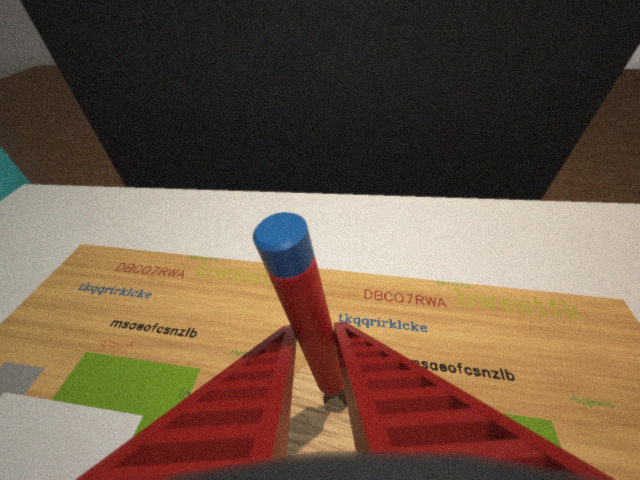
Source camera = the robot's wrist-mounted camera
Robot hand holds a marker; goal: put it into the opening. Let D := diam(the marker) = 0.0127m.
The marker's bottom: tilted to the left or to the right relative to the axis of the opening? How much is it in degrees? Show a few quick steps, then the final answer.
Bottom at (336, 396)
50 mm back along its center line: (321, 352)
If it were straight, that would be at (340, 350)
The difference has a component of 18.8 px to the left
At about 2.69 px/mm, that's 18.8 / 2.69 = 7.0 mm
Its top leans asin(7.0 / 50) = 8° that way, so its bottom points to the right
=> 8 degrees right
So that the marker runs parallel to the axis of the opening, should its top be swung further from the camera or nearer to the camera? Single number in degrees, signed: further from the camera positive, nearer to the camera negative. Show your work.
Bottom at (336, 396)
50 mm back along its center line: (321, 352)
If it were straight, that would be at (340, 350)
The difference has a component of 2.8 px nearer to the camera
At about 2.6 px/mm, that's 2.8 / 2.6 = 1.1 mm
Its top leans asin(1.1 / 50) = 1° that way, so its bottom points further from the camera
=> +1
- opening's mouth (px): (335, 397)
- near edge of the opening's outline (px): (334, 411)
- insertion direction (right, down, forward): [0.01, 0.71, 0.70]
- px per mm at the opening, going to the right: 2.0
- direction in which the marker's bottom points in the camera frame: [0.15, 0.70, 0.70]
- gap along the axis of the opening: 5.9 mm
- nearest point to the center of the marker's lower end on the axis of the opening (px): (336, 393)
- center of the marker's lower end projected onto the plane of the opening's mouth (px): (336, 400)
